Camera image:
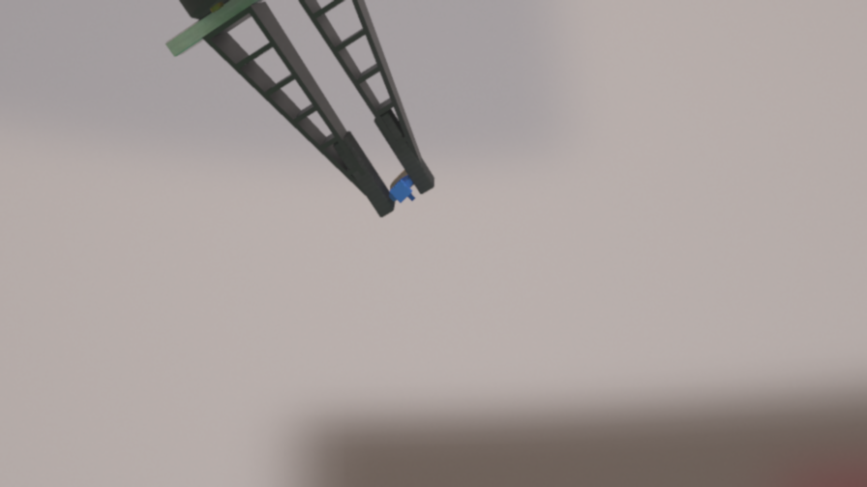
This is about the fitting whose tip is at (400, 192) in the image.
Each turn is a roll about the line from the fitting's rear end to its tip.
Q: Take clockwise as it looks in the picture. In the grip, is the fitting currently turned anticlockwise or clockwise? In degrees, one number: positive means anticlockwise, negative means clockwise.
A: 13
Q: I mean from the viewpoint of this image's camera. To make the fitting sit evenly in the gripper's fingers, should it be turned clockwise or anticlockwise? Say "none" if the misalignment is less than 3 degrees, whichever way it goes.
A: Clockwise
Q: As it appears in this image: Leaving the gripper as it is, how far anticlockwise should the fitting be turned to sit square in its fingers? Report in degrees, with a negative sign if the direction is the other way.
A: -13
